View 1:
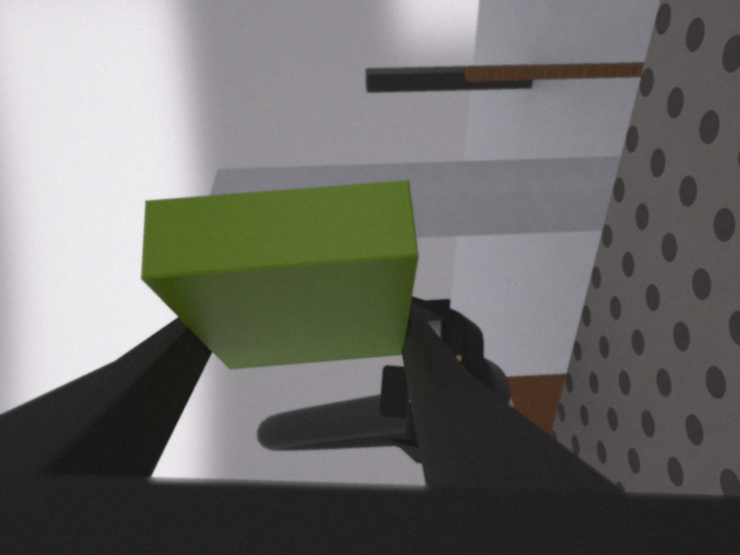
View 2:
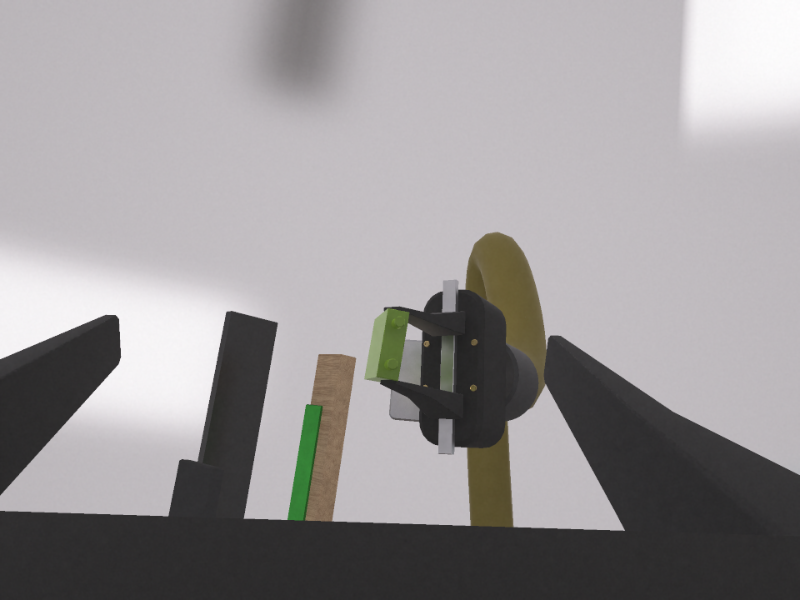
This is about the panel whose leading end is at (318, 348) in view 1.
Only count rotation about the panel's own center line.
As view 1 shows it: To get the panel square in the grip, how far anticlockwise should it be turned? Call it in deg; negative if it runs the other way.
-6
